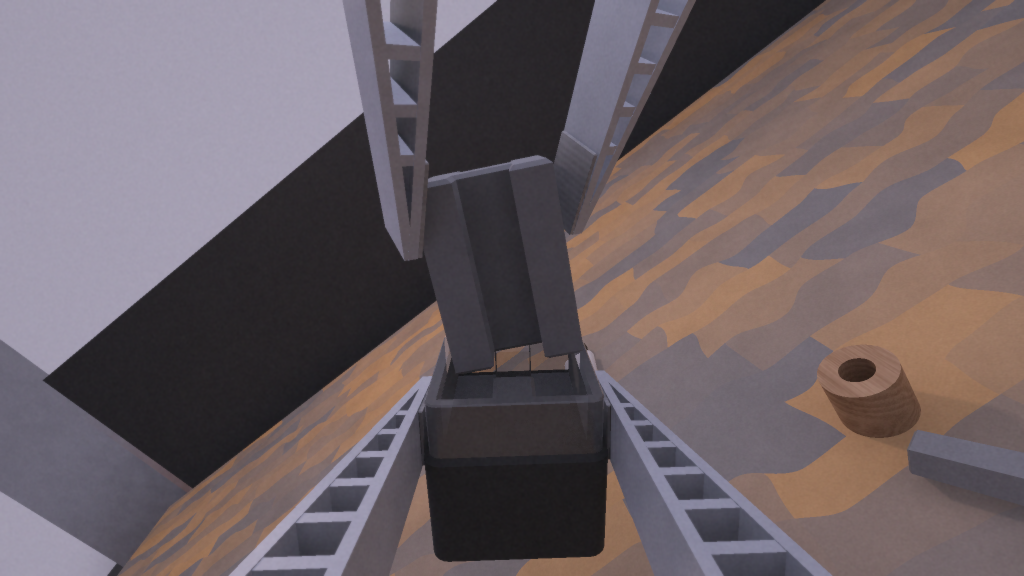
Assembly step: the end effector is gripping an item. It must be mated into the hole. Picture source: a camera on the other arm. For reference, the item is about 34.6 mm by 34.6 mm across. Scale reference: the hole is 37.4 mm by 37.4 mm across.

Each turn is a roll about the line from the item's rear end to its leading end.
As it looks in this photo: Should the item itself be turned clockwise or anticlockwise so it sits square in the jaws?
anticlockwise
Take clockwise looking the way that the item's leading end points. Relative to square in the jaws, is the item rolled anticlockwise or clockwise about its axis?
clockwise
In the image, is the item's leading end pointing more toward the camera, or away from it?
away
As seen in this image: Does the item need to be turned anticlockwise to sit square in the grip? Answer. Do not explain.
yes
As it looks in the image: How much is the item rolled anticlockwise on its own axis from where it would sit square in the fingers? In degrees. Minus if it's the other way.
-30.0
